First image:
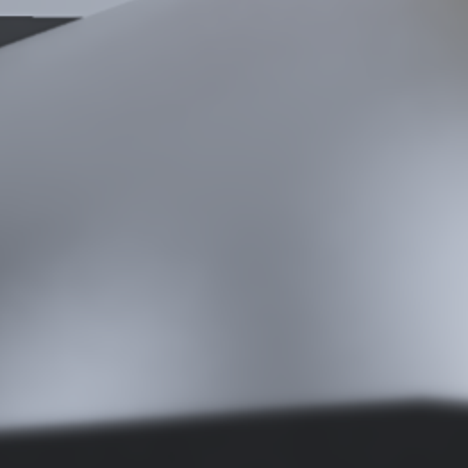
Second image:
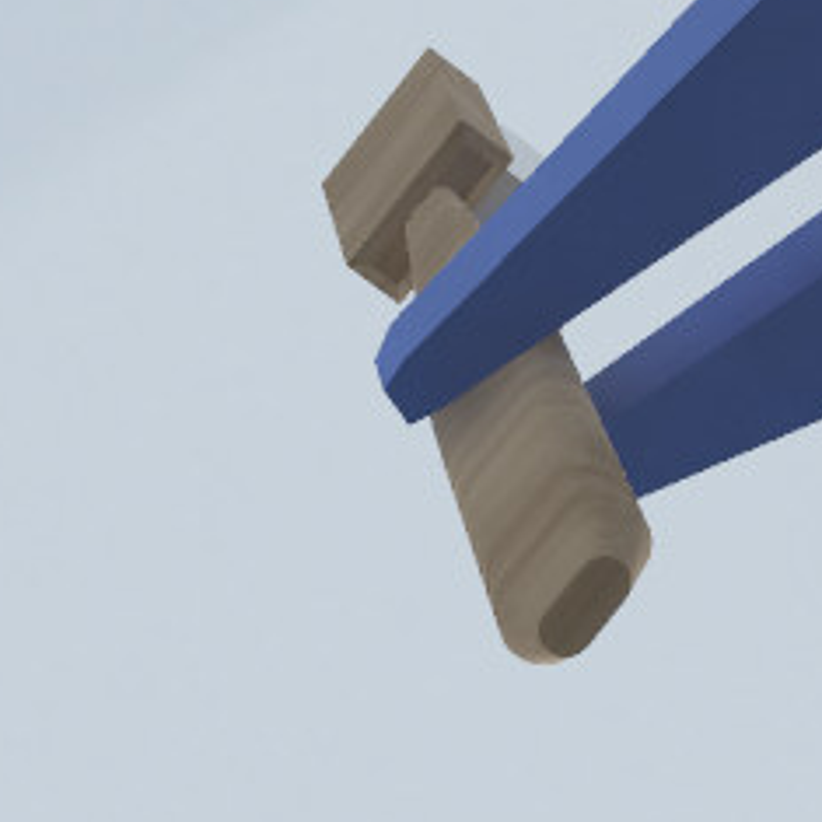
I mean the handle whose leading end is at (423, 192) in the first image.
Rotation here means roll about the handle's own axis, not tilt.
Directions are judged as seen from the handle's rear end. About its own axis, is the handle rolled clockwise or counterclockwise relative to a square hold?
Clockwise

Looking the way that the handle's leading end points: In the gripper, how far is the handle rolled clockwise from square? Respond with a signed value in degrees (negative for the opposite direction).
17

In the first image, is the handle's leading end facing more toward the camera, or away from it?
Away
